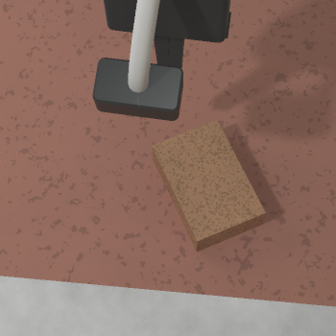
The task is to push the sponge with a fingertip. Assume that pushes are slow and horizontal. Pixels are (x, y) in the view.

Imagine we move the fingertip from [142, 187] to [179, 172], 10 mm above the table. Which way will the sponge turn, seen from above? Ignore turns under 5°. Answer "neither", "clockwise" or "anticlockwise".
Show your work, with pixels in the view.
In the view, it goes mostly right.
The center of mass is at [207, 185].
The push's line passes above the center of mass.
Pushing right, above the center of mass, turns it clockwise.
Answer: clockwise
